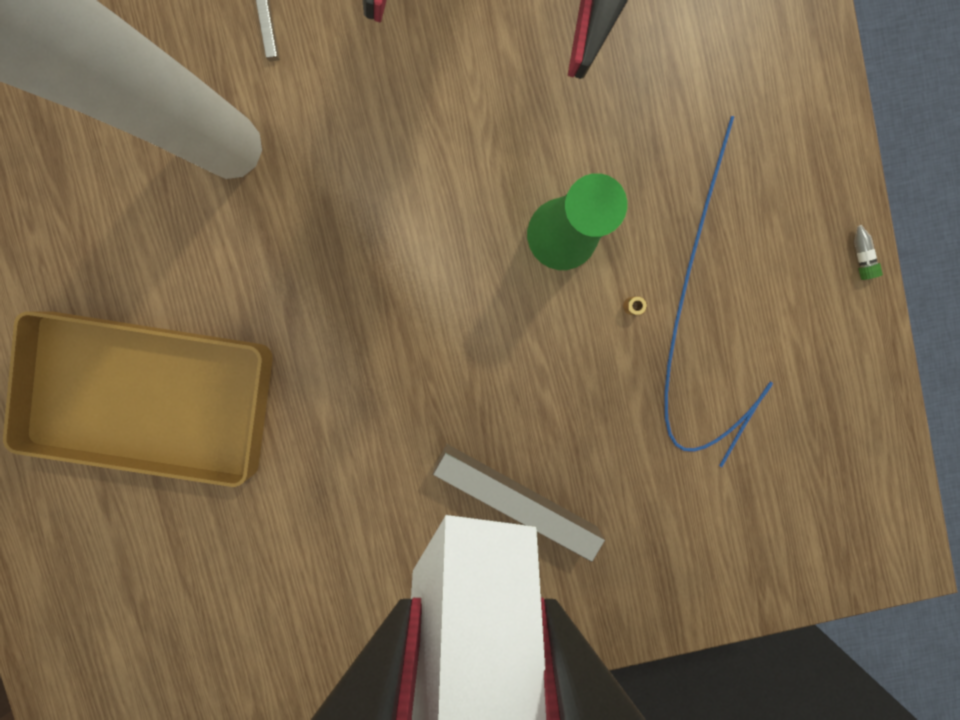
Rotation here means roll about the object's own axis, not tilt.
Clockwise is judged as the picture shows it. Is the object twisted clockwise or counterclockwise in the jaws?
Clockwise
